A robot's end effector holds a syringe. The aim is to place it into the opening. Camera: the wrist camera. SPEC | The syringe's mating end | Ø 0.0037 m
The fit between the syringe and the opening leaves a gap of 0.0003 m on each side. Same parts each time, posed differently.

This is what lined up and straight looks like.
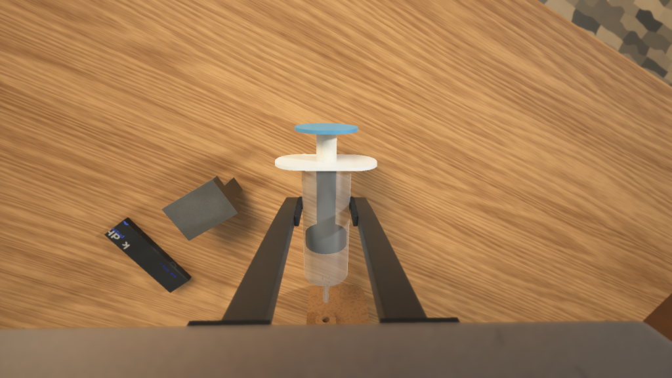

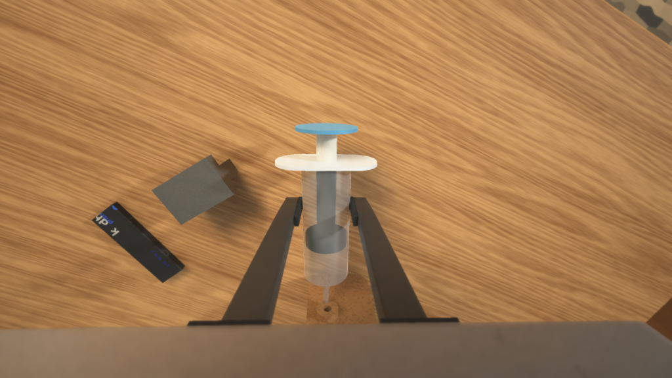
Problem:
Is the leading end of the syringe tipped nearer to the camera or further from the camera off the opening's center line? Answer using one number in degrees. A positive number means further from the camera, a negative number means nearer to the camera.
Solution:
0.0
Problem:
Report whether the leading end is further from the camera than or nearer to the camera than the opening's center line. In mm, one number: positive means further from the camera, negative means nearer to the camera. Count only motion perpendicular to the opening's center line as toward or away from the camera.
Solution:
5.4
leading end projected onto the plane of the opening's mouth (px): (325, 301)

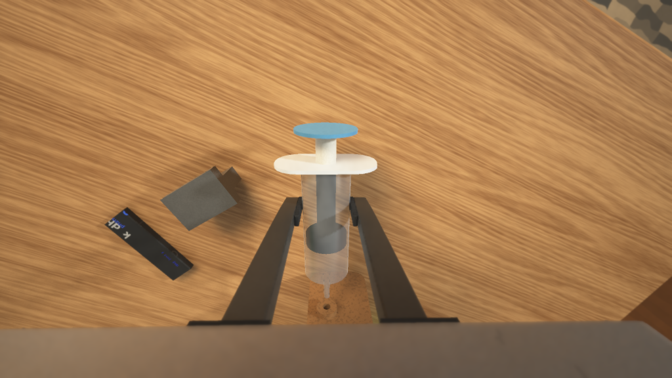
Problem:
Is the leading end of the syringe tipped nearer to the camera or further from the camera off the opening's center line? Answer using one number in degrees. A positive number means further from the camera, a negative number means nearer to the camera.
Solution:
0.0
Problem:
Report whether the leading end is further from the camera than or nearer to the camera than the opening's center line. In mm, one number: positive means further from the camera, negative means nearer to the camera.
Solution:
-0.1
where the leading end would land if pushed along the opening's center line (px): (326, 306)

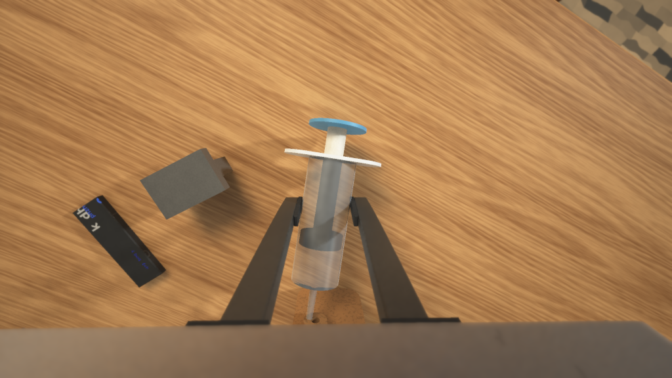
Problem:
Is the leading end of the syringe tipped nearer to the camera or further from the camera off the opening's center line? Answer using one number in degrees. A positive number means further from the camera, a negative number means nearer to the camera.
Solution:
-9.9
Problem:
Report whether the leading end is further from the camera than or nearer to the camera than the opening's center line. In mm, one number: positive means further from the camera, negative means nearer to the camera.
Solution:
0.2
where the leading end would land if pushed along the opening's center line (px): (309, 319)

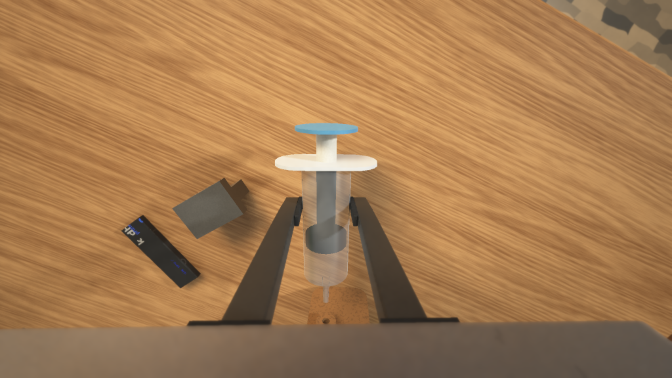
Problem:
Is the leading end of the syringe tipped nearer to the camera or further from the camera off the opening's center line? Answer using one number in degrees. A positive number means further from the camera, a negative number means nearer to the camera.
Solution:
0.3
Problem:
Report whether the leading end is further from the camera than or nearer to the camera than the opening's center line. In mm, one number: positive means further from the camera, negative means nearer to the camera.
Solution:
-1.5
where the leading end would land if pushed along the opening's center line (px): (325, 323)

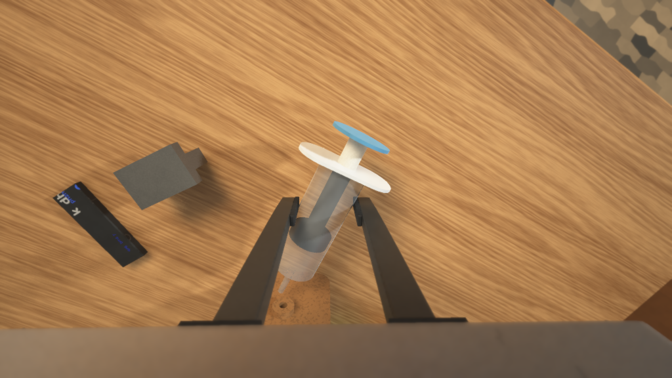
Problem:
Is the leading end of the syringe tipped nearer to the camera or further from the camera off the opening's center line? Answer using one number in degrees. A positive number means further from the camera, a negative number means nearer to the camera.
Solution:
3.9
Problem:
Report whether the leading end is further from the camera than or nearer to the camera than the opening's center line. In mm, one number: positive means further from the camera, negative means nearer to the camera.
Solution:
5.5
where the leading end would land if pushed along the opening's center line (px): (280, 297)
